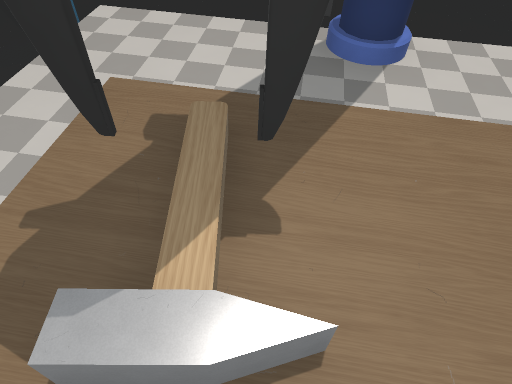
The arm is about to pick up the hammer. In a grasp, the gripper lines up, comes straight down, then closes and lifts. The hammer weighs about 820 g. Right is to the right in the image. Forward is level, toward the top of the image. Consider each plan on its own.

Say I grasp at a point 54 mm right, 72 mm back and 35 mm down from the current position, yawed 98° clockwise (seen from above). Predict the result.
A finger hits the hammer on the way in.

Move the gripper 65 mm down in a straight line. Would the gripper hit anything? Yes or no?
Yes

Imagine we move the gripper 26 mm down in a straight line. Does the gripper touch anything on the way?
No.
